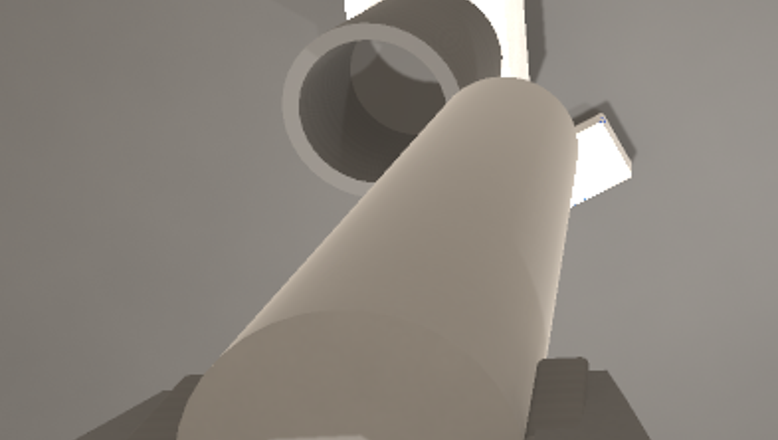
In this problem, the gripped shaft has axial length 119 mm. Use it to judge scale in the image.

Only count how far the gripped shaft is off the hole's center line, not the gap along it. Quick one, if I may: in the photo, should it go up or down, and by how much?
Up, 2.0 mm

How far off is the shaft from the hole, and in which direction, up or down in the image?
2.0 mm down

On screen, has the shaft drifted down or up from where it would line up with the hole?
Down

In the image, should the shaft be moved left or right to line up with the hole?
Left

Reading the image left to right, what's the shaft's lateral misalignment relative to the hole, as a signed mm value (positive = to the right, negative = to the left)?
+33.7 mm

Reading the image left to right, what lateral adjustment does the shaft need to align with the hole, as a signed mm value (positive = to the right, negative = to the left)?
-33.7 mm

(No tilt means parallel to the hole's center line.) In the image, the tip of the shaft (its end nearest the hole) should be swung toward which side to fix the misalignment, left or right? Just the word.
right

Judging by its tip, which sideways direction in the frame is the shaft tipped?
Left

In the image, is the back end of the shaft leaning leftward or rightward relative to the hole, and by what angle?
Rightward, 2°

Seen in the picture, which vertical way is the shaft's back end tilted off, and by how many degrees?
Up, 4°

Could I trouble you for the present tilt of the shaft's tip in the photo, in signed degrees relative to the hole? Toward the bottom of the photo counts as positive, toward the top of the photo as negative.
+4°
